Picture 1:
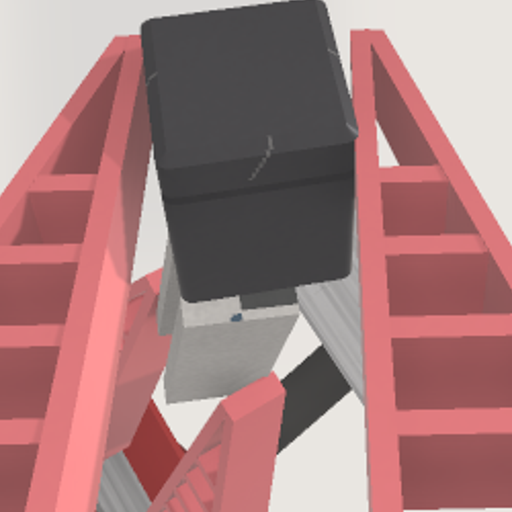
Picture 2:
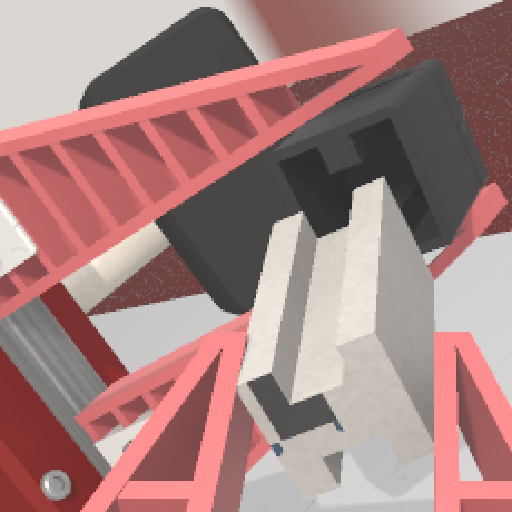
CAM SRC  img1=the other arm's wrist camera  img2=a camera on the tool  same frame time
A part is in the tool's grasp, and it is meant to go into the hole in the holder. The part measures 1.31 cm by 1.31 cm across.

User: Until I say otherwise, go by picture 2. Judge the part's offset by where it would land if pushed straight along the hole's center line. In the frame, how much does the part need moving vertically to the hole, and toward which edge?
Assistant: 2 mm, toward the top edge
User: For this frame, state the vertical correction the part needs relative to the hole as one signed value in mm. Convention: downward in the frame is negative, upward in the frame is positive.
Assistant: +2 mm
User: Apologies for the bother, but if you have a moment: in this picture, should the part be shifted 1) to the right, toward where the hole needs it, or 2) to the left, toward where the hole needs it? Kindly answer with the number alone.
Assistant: 2
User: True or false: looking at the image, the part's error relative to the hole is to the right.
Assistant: True
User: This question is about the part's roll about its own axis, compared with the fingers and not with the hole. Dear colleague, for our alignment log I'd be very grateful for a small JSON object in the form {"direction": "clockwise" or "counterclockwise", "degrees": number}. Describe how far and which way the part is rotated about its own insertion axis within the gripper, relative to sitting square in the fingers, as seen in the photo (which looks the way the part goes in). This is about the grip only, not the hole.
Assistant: {"direction": "counterclockwise", "degrees": 24}
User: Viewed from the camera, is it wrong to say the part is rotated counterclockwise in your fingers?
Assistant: No
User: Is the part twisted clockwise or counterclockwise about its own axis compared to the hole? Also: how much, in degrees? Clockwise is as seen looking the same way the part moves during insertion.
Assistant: clockwise, 1 degree
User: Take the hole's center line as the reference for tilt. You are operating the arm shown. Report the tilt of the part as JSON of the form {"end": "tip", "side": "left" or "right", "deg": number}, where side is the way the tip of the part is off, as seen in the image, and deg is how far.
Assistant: {"end": "tip", "side": "left", "deg": 13}
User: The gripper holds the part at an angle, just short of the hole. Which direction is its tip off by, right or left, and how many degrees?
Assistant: Left, 13 degrees
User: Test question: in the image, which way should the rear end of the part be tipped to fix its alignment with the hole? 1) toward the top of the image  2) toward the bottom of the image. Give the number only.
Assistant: 1
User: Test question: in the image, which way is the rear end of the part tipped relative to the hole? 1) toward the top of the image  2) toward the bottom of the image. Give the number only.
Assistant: 2
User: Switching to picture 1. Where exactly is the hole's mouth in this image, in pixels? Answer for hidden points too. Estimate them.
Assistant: (256, 218)
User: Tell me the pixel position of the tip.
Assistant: (234, 265)
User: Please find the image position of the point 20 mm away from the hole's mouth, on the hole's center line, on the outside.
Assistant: (263, 310)
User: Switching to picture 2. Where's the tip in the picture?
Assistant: (354, 251)
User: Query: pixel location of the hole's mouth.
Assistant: (360, 199)
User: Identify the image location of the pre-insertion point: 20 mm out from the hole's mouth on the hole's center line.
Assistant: (307, 264)
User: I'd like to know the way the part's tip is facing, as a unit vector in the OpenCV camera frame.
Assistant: [0.01, -0.54, 0.84]
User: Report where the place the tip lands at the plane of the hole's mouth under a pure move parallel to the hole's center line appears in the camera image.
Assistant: (380, 216)
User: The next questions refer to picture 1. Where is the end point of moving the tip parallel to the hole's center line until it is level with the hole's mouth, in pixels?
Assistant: (228, 211)
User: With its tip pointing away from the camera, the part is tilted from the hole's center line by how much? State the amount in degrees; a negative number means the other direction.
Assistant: -10
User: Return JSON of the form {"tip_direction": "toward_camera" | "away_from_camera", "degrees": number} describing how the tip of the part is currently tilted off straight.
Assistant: {"tip_direction": "toward_camera", "degrees": 10}
